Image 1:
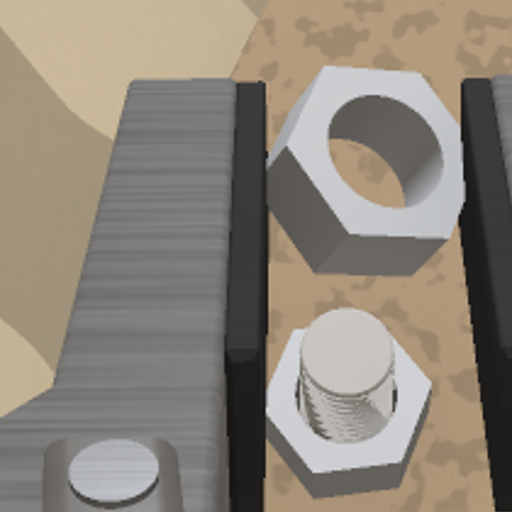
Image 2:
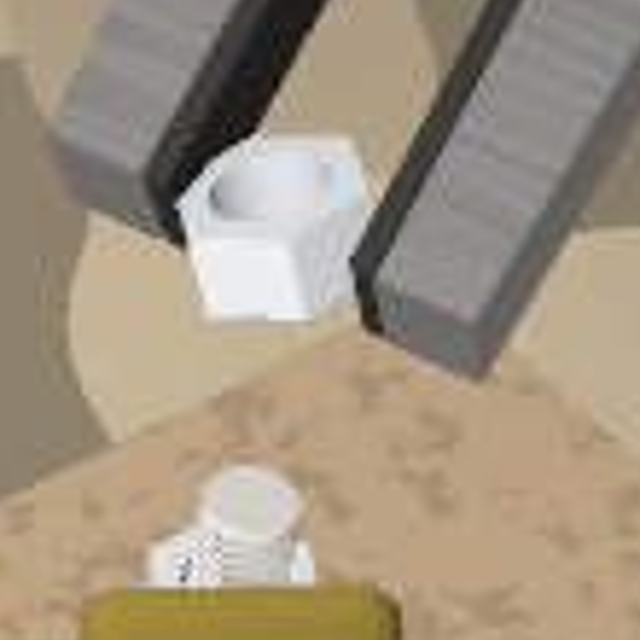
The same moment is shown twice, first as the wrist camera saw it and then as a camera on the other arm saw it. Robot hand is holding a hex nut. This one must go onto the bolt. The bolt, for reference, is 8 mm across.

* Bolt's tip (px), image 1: [347, 351]
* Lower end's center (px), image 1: [348, 193]
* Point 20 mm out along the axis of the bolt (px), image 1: [349, 244]
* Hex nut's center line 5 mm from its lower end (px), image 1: [375, 162]
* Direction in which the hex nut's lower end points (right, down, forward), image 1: [-0.35, 0.54, 0.76]
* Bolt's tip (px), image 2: [252, 500]
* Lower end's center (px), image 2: [289, 268]
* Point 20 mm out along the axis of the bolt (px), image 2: [288, 309]
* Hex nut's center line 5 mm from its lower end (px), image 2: [275, 208]
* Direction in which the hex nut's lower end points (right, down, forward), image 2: [0.26, 0.81, 0.53]
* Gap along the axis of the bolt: 25 mm
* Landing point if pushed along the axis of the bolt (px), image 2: [243, 512]
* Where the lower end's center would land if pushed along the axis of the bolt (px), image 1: [346, 333]
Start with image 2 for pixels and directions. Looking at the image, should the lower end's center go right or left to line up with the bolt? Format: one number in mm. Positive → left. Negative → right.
0
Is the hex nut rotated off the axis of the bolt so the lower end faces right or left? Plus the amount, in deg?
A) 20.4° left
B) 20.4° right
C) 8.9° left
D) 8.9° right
B
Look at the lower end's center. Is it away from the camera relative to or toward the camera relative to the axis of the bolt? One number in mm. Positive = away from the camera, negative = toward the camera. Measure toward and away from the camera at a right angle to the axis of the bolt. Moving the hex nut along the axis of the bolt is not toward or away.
-1
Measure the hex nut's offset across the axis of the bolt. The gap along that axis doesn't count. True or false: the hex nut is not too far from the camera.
True
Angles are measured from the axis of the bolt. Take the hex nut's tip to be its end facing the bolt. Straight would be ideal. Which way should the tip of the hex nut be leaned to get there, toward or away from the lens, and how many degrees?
Away from the lens, 7.1°
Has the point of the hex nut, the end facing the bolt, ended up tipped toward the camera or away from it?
Toward the camera
